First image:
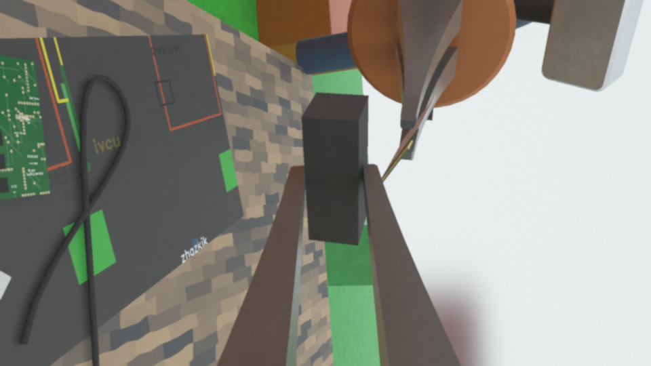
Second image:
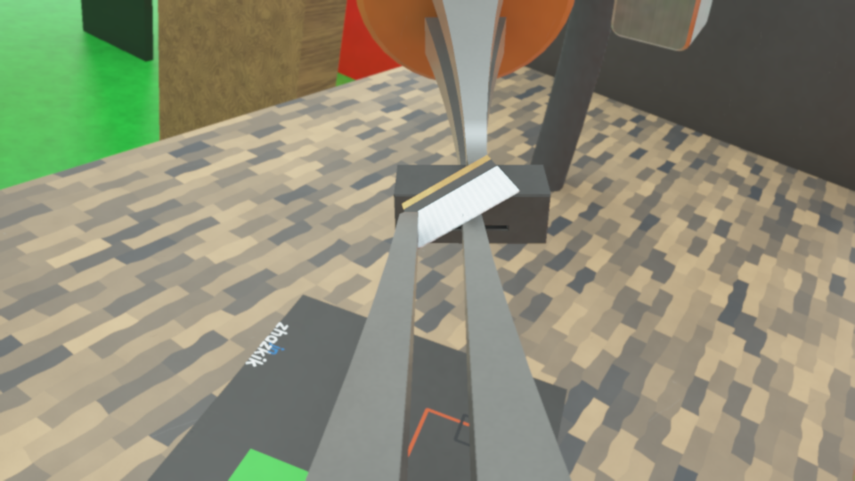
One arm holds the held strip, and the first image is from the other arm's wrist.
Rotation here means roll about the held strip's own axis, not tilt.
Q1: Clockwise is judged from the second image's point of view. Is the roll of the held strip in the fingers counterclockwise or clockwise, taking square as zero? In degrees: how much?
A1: 29° counterclockwise

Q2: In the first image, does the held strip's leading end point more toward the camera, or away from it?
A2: toward
